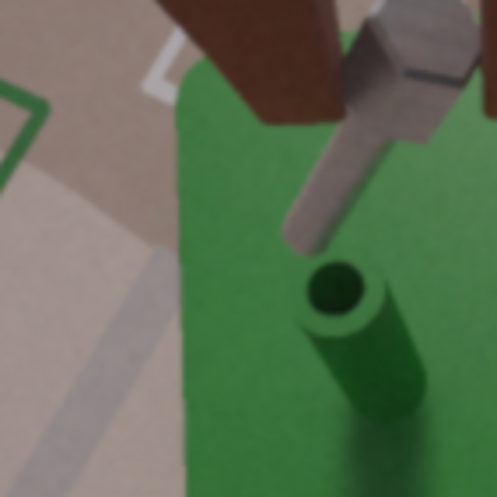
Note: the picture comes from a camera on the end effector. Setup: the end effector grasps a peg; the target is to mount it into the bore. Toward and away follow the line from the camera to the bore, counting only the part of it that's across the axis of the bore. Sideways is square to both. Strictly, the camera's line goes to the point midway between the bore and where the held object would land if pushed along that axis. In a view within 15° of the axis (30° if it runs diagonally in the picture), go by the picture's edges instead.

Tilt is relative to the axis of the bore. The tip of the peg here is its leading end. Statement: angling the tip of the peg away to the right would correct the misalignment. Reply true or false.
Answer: true

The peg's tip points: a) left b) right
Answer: a

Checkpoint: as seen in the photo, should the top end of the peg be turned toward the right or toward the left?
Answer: left
